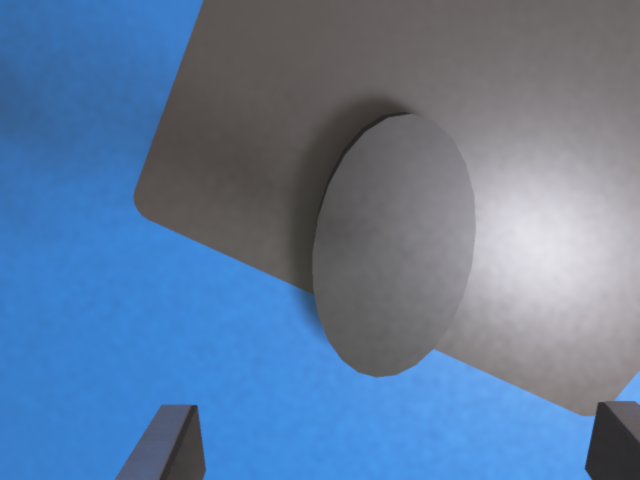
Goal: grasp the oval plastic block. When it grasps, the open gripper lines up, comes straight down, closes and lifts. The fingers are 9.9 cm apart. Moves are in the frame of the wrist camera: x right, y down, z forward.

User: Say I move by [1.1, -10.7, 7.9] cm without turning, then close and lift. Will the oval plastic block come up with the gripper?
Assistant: No
